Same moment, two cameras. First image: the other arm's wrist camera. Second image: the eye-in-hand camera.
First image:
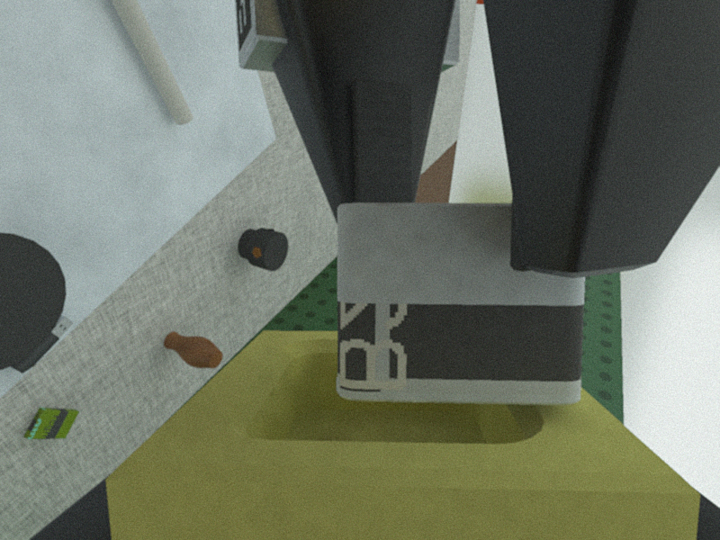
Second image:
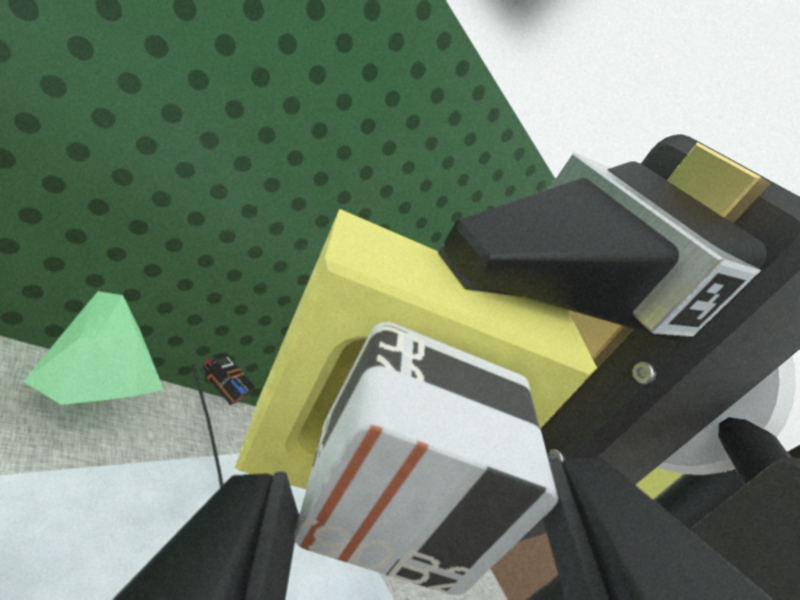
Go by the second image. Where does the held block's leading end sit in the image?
(421, 406)
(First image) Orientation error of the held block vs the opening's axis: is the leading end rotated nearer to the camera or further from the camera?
Nearer
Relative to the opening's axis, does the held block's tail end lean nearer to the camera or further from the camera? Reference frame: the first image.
Further
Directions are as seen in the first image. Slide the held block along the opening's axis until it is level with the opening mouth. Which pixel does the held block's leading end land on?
(441, 376)
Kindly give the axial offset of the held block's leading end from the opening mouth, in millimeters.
1.2
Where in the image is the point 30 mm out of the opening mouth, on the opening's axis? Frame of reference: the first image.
(380, 160)
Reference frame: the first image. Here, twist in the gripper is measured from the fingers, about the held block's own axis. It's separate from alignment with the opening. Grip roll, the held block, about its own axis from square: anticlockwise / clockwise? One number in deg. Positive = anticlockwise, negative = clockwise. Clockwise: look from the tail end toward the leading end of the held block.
-27
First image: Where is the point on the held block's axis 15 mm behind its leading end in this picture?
(443, 261)
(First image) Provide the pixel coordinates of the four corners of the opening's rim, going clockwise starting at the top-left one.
(296, 342), (474, 342), (536, 434), (233, 429)
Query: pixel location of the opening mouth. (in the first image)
(383, 375)
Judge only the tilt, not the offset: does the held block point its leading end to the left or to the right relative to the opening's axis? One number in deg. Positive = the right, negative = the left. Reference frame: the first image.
-1
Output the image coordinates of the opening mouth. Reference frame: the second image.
(400, 430)
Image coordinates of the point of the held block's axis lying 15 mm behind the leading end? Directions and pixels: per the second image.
(418, 479)
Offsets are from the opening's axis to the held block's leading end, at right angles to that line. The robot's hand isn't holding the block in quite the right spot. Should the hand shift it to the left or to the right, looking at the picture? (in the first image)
It should shift it to the left.
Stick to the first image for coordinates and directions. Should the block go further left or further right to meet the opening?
left
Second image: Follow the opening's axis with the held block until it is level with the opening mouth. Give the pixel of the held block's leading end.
(420, 401)
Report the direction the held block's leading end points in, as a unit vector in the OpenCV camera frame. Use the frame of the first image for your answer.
[0.00, 1.00, 0.06]
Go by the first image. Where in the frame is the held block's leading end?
(441, 367)
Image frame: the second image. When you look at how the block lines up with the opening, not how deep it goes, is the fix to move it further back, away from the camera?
Yes
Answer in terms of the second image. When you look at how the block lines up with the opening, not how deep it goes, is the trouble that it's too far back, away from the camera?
No
